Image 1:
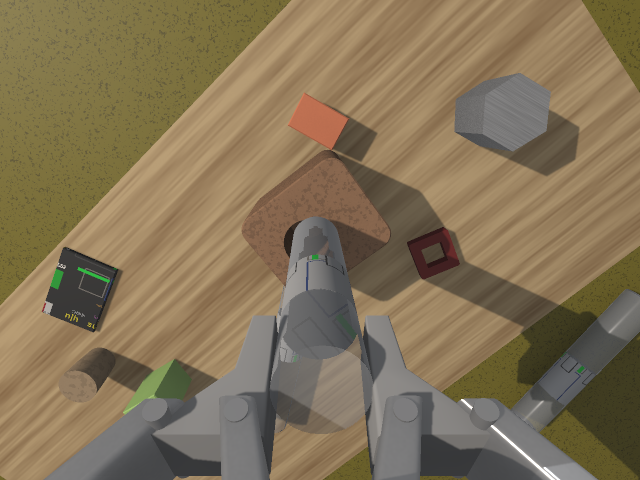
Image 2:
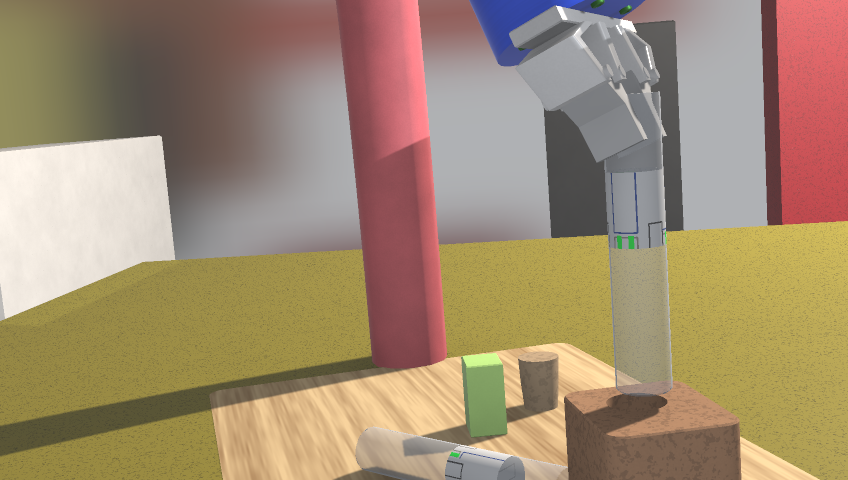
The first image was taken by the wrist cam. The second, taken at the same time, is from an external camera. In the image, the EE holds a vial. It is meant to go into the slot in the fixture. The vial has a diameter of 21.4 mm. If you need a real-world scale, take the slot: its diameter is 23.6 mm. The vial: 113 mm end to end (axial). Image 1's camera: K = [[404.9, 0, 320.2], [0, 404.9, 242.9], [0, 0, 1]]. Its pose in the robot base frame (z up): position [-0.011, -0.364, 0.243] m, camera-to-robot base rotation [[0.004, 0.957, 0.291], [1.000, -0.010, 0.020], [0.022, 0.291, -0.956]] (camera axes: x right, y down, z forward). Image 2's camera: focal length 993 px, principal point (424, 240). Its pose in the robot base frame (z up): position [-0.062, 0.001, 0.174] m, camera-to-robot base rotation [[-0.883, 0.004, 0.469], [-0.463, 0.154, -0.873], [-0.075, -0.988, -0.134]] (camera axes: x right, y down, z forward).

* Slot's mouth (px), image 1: (307, 243)
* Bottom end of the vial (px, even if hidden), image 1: (315, 238)
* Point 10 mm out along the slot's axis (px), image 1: (307, 249)
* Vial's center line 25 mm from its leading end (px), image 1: (316, 255)
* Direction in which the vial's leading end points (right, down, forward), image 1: [-0.02, -0.29, 0.96]
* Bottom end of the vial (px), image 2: (644, 389)
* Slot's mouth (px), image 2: (636, 401)
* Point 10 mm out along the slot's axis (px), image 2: (635, 377)
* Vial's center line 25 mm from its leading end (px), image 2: (641, 325)
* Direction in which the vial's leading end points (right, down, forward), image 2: [0.08, 0.99, 0.13]
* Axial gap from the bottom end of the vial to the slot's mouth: 6.6 mm
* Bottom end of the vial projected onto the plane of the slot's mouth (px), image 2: (644, 405)
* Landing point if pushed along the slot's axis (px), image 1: (315, 234)

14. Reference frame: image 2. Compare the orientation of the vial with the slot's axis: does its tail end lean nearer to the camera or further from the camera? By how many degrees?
0.0°

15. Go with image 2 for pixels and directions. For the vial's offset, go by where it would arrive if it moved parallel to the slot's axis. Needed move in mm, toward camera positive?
-5.0 mm

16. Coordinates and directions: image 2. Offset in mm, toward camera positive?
5.0 mm

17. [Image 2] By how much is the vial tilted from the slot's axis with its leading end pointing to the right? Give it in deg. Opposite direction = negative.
0.0
